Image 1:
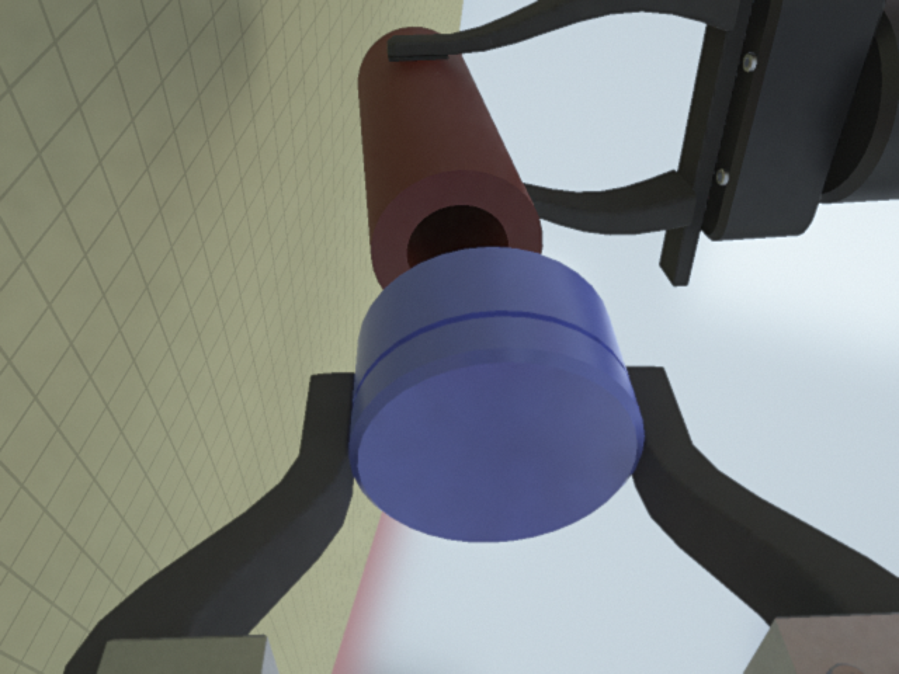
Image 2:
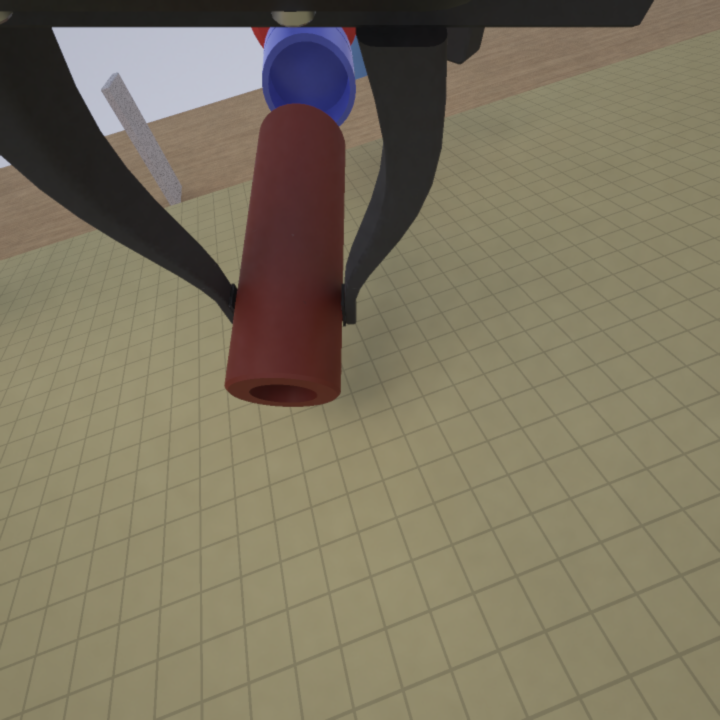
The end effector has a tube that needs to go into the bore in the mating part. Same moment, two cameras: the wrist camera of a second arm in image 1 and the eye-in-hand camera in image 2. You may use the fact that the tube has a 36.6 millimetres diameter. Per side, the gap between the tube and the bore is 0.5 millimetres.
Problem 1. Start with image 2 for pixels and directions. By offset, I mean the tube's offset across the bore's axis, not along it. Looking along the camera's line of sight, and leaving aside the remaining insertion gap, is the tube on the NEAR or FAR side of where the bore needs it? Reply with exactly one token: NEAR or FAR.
FAR
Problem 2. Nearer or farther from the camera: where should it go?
nearer
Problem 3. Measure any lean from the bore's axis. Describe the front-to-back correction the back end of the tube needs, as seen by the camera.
Leaning toward the camera
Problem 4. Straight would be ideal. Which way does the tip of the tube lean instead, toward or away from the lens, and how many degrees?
Toward the lens, 5°
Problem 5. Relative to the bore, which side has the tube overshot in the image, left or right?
Left
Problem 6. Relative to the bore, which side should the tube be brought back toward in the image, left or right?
Right
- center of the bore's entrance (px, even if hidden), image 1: (484, 352)
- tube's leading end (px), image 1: (458, 251)
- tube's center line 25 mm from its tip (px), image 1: (443, 198)
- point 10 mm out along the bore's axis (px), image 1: (480, 315)
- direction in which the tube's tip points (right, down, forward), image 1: [0.12, 0.59, -0.79]
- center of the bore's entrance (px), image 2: (309, 90)
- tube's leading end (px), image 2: (302, 146)
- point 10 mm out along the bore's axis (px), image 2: (310, 103)
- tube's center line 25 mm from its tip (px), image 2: (299, 191)
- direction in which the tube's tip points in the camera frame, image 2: [0.00, -0.93, 0.36]
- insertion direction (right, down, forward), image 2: [-0.08, -0.90, 0.43]
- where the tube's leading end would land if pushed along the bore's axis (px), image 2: (302, 97)
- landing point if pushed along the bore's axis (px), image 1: (468, 369)
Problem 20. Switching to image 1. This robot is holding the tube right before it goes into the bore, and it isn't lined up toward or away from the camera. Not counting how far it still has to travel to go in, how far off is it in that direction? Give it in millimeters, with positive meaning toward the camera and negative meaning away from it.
-3.5 mm
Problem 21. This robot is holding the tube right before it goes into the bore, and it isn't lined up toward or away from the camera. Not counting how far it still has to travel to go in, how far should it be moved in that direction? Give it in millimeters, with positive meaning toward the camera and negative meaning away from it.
+3.5 mm
